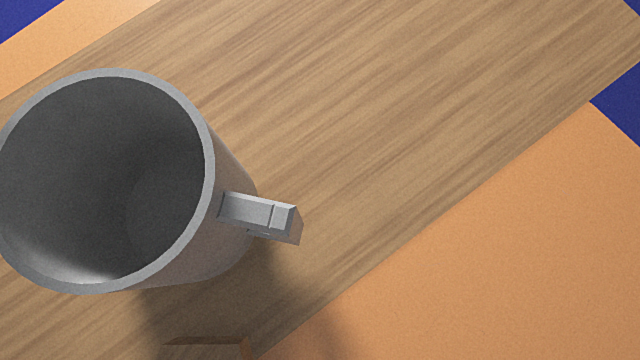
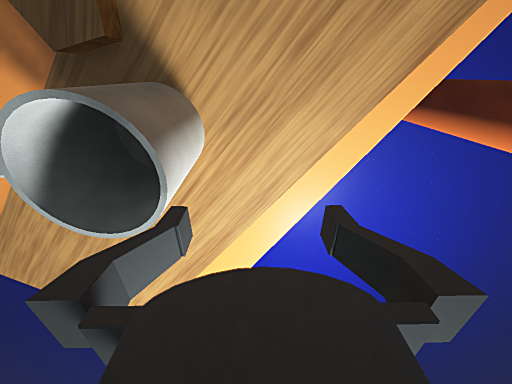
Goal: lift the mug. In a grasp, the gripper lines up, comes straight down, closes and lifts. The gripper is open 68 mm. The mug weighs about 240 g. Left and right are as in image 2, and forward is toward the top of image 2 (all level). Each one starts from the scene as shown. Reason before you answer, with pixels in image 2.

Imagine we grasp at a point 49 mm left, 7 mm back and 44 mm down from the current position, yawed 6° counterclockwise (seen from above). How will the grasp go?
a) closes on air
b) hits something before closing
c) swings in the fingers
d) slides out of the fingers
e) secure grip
Open fingertips: [140, 196] and [234, 186]
Their height above the table: 65 mm
Way in: a finger hits the mug at [120, 237].
Answer: b

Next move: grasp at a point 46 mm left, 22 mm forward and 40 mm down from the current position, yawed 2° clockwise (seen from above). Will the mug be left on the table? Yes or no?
Open fingertips: [126, 152] and [236, 155]
Their height above the table: 70 mm
Way in: clear.
The fingers overlap it by 29 mm from their tips.
Width at the pads: 5 mm
Once gripped, the pads press on it head-on.
Weight: about 240 g
Center of mass: [129, 145], 44 mm horizontally from the middle of where it's gripped
The pads can hold that.
Answer: No

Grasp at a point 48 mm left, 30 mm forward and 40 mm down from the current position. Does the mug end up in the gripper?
Open fingertips: [121, 142] and [233, 141]
Their height above the table: 69 mm
Way in: clear.
The fingers overlap it by 30 mm from their tips.
Width at the pads: 8 mm
Once gripped, the pads press on it about 5° from head-on.
Weight: about 240 g
Center of mass: [129, 145], 44 mm horizontally from the middle of where it's gripped
The pads can hold that.
Answer: Yes.
